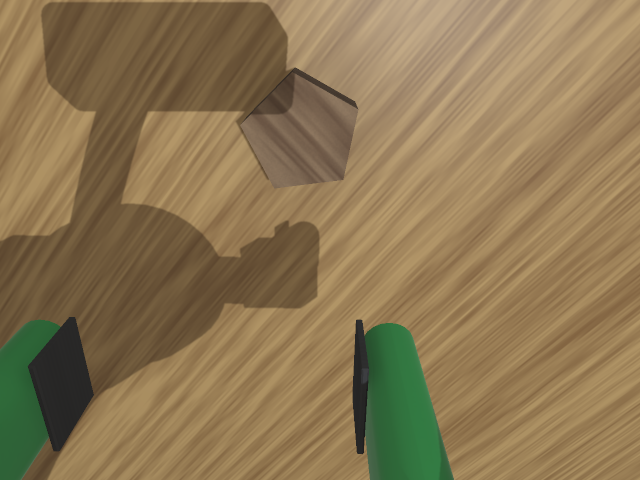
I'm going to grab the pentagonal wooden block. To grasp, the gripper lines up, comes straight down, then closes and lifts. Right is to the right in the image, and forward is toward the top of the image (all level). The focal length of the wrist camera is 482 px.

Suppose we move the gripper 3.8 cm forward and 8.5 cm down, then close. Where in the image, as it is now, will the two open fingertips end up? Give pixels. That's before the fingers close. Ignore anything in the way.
(166, 127) and (341, 129)

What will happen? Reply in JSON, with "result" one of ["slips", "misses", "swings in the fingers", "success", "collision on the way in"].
{"result": "collision on the way in"}
